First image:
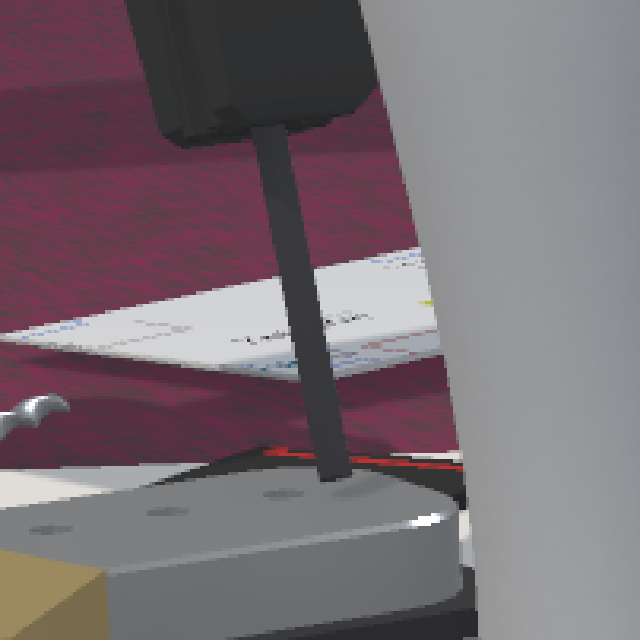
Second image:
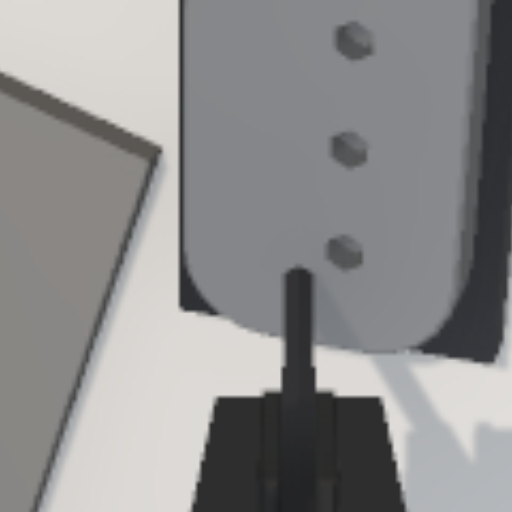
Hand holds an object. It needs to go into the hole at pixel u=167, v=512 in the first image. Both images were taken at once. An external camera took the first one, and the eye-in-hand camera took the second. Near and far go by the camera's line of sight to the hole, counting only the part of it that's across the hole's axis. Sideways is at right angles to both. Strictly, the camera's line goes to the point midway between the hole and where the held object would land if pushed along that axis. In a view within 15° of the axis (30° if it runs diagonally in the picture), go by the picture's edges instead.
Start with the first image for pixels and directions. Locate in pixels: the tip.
(336, 479)

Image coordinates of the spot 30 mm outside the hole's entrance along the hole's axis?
(149, 177)

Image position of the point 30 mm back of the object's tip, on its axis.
(272, 150)

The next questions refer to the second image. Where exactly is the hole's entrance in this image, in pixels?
(349, 149)

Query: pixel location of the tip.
(298, 279)

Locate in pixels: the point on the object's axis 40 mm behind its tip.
(298, 507)

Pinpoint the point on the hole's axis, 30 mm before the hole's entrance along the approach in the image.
(254, 290)

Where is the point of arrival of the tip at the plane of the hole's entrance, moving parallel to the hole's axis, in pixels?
(303, 272)

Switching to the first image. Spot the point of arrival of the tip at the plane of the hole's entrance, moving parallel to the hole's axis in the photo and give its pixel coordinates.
(337, 497)

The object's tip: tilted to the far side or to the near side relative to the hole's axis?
near side

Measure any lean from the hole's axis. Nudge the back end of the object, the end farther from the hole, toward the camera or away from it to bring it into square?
Toward the camera

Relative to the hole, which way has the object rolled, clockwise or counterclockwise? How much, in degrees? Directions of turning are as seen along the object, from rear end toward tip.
Can't tell exactly from this view: somewhere between 14 degrees clockwise and 15 degrees counterclockwise. A closer look or another angle would help.

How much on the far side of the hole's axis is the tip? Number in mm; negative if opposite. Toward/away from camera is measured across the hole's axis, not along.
2.8

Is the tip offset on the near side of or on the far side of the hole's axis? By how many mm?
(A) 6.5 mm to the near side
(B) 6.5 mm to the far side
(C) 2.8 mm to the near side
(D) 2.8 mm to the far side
D

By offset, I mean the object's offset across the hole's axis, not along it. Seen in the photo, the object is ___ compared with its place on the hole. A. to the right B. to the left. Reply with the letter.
A

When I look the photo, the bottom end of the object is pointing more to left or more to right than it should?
right

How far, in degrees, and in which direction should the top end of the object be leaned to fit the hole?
8° to the right
